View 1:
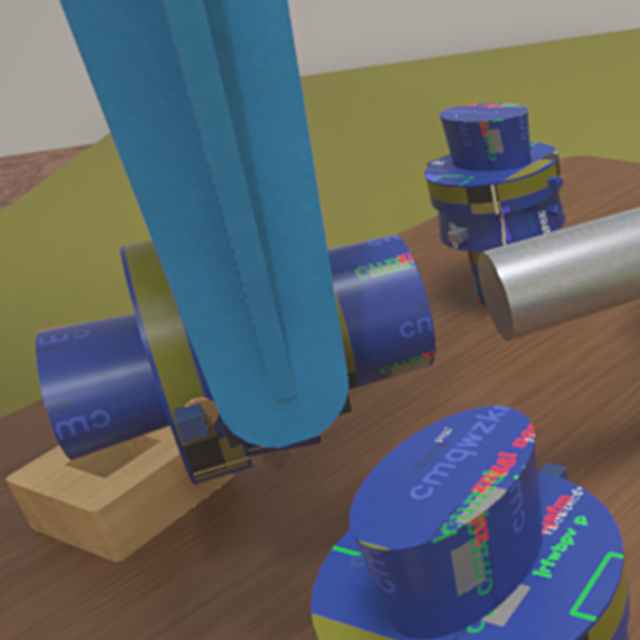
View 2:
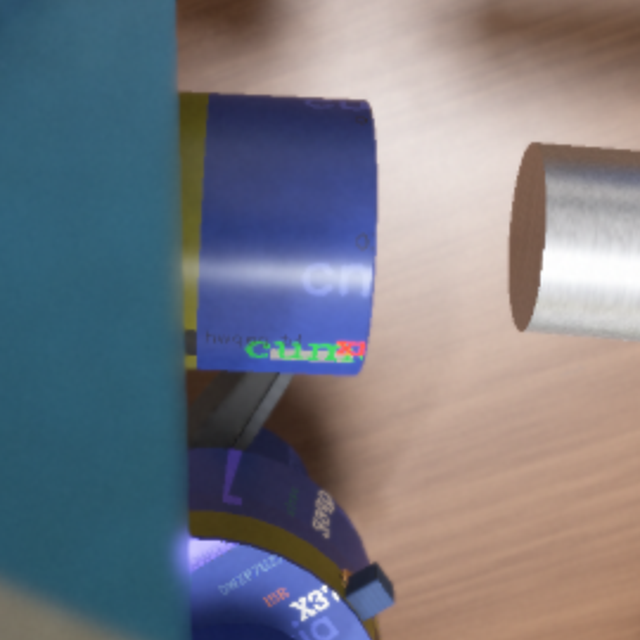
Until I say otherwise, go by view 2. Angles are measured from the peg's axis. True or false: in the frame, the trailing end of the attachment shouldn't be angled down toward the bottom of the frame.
True

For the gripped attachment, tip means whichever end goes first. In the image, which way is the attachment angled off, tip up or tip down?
Tip up

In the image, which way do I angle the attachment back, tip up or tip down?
Tip down

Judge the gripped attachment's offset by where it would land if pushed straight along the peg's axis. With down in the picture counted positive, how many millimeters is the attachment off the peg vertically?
1 mm

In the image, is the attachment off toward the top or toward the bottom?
Bottom

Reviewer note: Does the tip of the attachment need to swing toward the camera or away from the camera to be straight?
The tip needs to swing 2° toward the camera.

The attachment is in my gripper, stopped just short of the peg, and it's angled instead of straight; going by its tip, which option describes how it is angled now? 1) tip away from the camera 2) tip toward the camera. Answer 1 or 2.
1

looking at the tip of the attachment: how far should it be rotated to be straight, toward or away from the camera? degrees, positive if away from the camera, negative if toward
-2°

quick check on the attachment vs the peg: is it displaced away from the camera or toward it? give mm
toward the camera, 4 mm

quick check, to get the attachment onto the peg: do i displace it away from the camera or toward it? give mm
away from the camera, 4 mm

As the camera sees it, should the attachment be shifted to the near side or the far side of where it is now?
the far side
